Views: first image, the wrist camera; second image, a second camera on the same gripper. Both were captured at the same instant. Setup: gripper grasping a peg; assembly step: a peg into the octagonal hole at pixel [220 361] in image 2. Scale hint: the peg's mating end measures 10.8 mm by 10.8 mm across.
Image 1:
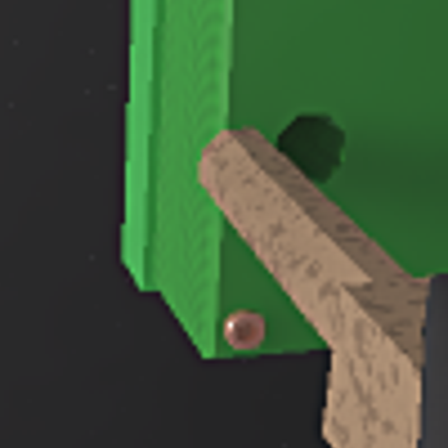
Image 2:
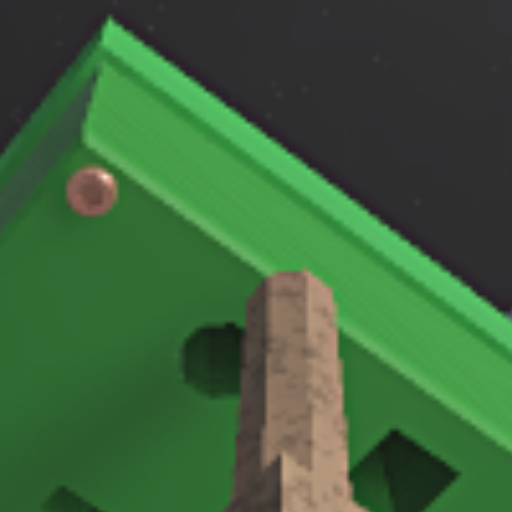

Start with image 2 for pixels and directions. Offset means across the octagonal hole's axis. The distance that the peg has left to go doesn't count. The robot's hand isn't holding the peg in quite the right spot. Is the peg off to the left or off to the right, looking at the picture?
It's off to the right.
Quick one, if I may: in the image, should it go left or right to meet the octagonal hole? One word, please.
left
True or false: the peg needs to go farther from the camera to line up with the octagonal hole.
True
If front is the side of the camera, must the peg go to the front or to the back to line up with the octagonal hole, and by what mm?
To the back, 9.9 mm.
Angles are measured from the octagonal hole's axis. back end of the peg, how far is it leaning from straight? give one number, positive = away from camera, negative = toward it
-3°
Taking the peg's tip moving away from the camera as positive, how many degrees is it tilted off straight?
3°
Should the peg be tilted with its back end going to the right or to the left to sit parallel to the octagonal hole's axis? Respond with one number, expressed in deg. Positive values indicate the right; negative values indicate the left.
3
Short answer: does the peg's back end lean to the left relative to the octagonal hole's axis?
yes
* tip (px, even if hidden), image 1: [235, 163]
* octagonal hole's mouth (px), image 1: [311, 150]
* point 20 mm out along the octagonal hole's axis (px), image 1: [364, 186]
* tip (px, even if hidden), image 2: [291, 308]
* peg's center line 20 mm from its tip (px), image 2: [292, 377]
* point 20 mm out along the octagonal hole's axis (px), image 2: [221, 438]
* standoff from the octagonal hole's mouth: 0.61 cm
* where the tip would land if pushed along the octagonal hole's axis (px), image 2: [288, 288]
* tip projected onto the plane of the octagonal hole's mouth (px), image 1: [223, 152]
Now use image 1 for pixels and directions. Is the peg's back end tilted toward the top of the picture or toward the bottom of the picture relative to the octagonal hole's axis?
down
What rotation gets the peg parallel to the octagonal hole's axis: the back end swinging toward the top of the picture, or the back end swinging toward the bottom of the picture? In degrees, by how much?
up, 4 degrees
